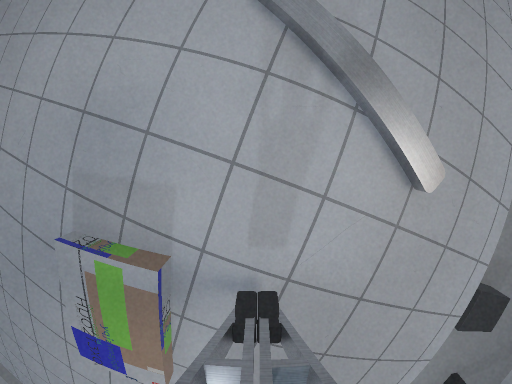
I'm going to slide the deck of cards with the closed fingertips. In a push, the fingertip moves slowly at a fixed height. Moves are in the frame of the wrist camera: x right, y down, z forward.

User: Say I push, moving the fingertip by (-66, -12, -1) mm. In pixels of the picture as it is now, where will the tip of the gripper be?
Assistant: (125, 268)

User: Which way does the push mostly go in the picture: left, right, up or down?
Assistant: left

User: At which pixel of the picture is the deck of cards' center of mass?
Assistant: (115, 318)

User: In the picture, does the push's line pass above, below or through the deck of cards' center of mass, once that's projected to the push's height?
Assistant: Above it

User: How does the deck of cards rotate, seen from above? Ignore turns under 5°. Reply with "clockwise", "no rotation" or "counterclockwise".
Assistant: counterclockwise

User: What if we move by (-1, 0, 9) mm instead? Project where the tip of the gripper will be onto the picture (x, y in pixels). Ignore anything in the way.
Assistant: (254, 291)

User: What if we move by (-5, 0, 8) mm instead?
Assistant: (246, 292)

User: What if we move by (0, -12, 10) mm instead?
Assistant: (257, 270)

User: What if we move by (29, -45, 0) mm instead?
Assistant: (321, 204)
